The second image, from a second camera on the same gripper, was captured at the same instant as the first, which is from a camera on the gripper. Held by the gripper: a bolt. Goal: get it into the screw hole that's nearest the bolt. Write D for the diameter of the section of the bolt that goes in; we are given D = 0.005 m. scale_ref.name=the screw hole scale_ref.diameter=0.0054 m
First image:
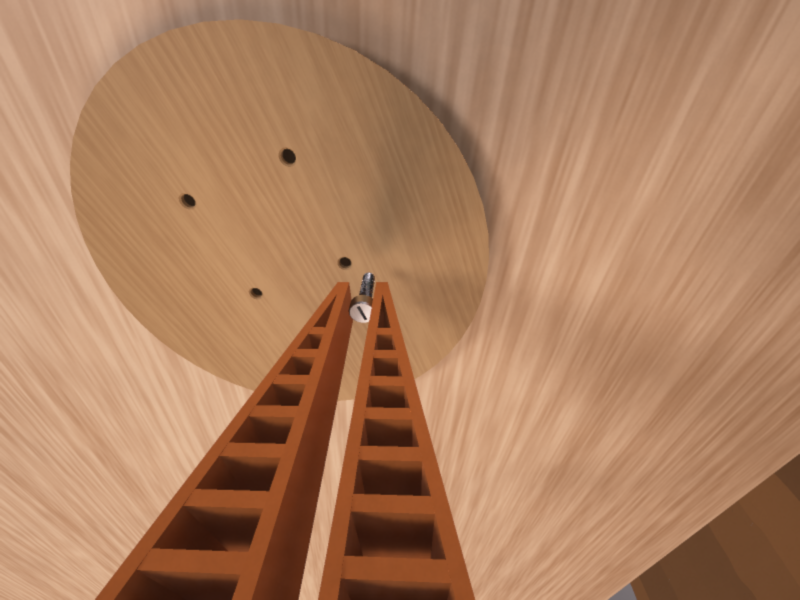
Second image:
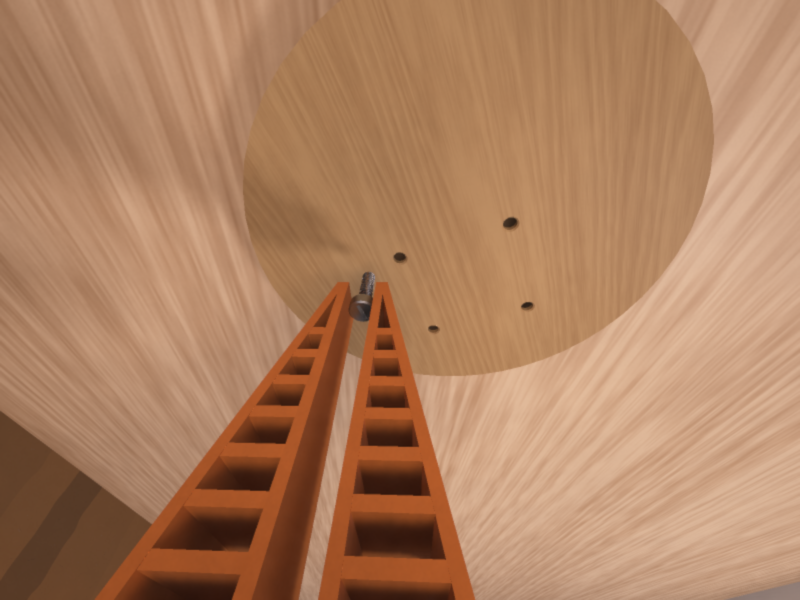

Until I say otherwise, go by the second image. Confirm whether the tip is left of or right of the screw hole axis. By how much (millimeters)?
left, 11.5 mm

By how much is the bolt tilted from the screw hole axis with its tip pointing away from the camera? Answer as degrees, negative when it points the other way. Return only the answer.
3

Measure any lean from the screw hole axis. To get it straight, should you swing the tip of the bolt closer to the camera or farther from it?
closer

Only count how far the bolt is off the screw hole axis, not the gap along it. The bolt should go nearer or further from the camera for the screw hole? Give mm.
Nearer, 2.0 mm.

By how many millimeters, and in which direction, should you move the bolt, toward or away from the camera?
2.0 mm toward the camera
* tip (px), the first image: [369, 277]
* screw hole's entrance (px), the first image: [345, 263]
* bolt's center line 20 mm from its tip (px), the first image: [362, 309]
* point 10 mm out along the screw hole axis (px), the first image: [340, 275]
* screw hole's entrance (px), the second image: [399, 258]
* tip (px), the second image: [369, 276]
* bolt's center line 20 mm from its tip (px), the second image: [362, 309]
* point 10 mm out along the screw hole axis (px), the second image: [398, 273]
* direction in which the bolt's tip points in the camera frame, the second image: [0.04, -0.62, 0.79]
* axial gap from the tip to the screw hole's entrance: 11.8 mm
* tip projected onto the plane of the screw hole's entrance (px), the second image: [371, 259]
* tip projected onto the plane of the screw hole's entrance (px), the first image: [372, 262]
